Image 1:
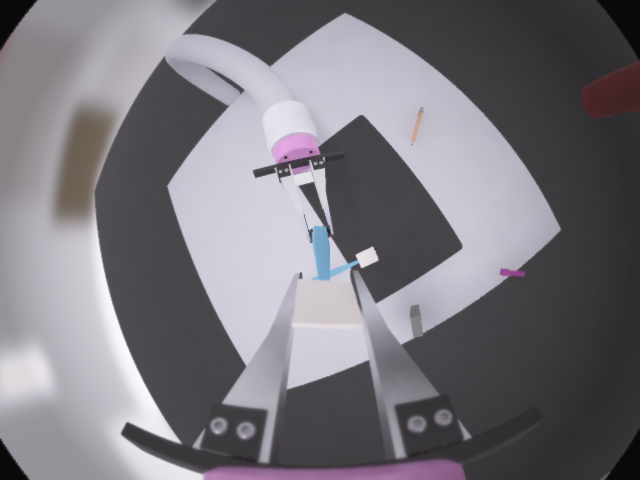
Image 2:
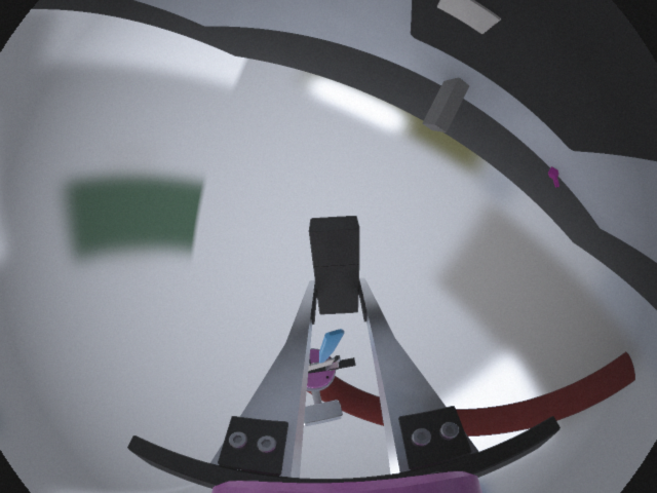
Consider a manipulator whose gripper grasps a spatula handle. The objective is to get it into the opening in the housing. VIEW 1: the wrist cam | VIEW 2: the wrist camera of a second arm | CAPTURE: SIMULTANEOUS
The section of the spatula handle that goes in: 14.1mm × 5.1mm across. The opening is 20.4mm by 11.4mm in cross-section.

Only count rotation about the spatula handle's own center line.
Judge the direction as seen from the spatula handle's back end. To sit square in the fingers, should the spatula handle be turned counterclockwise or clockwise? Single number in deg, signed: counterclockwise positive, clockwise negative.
7
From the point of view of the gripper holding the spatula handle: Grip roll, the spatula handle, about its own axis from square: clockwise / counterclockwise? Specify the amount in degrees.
7° clockwise
